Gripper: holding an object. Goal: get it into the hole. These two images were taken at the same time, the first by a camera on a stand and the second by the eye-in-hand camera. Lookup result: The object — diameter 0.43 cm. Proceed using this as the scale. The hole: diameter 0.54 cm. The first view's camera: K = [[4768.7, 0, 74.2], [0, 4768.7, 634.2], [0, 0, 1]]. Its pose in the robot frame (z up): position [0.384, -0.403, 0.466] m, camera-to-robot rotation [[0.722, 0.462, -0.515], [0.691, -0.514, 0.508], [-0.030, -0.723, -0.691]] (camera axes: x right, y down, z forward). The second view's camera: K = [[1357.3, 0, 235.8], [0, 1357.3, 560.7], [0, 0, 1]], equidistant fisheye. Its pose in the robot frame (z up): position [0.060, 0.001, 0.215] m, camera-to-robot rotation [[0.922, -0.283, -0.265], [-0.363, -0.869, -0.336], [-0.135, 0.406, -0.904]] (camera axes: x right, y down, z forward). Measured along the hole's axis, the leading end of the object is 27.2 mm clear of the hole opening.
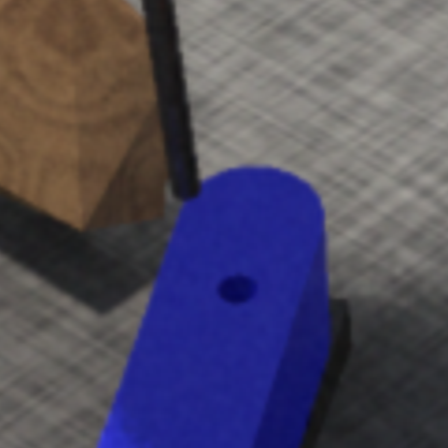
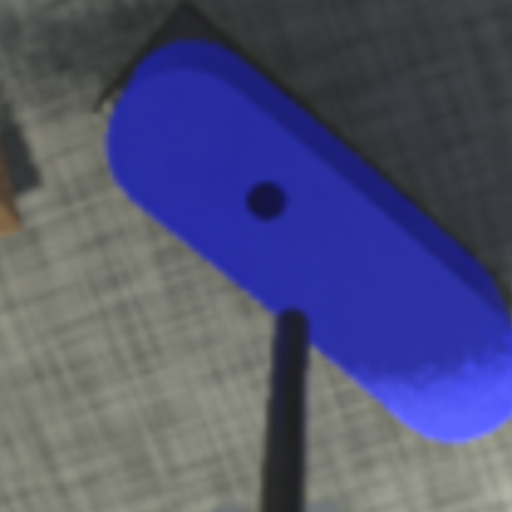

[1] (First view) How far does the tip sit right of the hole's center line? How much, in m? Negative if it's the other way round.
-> -0.0061
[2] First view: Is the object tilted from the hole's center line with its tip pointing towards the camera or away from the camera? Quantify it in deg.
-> Towards, 1 degree
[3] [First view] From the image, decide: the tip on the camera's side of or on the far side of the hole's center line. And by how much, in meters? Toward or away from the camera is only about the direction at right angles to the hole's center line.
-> Camera's side, 0.0056 m
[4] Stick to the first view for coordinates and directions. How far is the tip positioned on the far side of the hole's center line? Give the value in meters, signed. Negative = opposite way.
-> -0.0056
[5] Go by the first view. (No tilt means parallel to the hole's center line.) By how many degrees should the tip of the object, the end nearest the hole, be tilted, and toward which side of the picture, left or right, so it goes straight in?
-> 3° to the left
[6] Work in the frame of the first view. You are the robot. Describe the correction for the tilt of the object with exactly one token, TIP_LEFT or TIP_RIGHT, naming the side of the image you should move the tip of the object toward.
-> TIP_LEFT
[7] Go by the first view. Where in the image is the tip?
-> (186,189)
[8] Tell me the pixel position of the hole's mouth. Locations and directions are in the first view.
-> (237,288)
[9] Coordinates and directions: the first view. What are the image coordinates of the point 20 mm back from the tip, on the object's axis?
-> (170,85)
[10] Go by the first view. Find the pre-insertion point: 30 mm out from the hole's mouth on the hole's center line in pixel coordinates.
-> (227,142)
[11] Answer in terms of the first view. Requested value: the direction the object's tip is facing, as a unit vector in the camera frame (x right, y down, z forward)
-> [0.12, 0.62, 0.77]
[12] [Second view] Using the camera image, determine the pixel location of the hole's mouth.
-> (266,201)
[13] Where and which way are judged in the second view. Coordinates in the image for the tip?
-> (291,324)
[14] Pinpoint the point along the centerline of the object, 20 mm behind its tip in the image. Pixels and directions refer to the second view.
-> (287,396)
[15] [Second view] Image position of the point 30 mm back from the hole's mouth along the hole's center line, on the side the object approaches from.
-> (268,268)
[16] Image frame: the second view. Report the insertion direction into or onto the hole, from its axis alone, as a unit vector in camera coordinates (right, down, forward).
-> [0.02, -0.50, 0.87]
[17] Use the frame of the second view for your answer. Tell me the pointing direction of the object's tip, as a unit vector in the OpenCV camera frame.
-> [0.05, -0.53, 0.85]
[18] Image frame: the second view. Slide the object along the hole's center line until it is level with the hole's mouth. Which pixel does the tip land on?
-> (287,256)
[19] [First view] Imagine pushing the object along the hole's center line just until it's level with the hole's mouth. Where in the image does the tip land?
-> (196,321)
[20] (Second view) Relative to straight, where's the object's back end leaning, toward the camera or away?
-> It's leaning away from the camera.
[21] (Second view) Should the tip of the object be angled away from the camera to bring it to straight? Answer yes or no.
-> yes
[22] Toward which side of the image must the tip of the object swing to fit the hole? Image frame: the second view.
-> Left
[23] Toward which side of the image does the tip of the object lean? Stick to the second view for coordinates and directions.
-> Right
